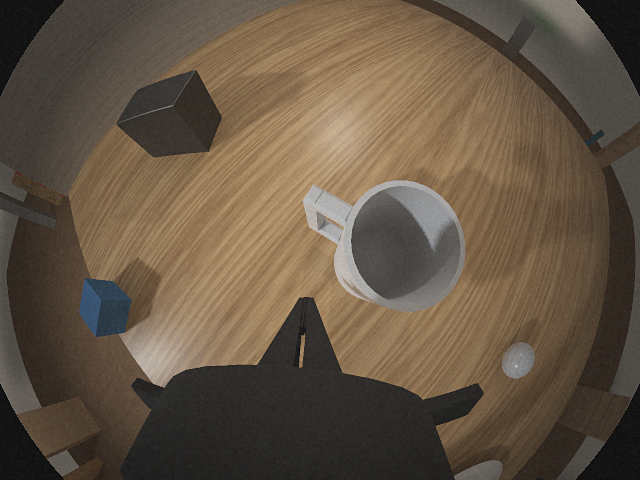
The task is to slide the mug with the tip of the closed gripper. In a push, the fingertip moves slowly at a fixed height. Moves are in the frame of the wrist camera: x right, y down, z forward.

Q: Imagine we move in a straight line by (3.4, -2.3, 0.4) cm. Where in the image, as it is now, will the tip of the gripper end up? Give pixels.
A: (362, 262)

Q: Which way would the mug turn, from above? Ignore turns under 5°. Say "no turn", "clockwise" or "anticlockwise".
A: no turn

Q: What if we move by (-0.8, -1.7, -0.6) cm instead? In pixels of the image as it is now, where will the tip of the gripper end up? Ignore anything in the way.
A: (292, 275)

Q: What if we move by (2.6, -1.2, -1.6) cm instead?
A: (355, 287)

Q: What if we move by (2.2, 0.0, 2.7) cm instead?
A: (339, 290)
